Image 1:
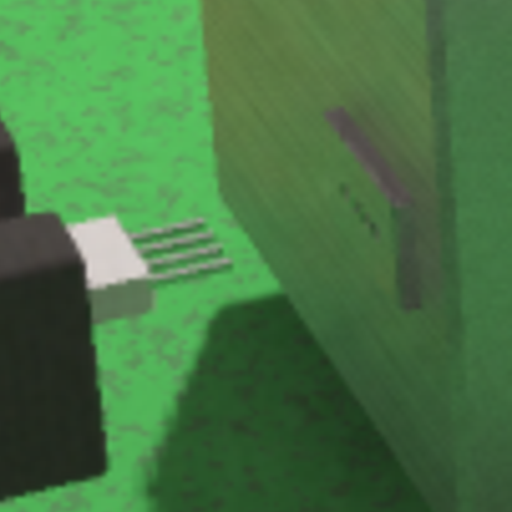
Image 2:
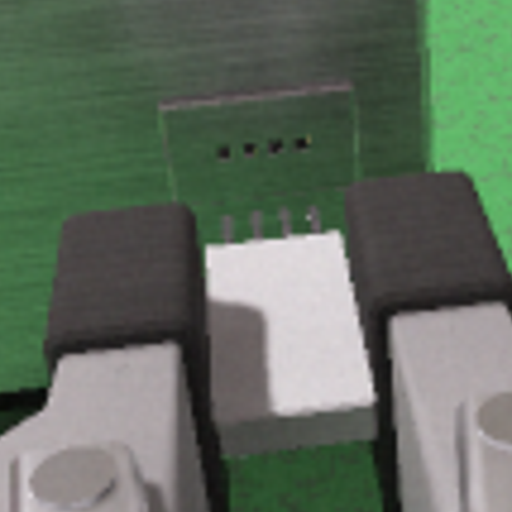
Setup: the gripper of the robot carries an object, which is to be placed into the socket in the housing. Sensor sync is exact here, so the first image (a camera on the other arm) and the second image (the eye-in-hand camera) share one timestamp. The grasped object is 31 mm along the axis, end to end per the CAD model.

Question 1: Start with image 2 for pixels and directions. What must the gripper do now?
It's lined up and straight, so push it straight in.
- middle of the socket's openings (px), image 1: (359, 210)
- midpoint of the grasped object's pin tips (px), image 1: (217, 243)
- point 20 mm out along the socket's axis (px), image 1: (137, 261)
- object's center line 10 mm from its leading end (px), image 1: (105, 269)
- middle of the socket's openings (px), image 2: (262, 148)
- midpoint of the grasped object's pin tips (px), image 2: (269, 213)
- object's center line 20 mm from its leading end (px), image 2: (285, 341)
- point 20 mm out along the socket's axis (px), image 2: (275, 254)
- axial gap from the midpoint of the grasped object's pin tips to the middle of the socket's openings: 13 mm
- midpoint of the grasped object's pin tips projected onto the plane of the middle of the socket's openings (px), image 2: (262, 149)
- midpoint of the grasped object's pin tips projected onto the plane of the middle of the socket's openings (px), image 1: (359, 211)
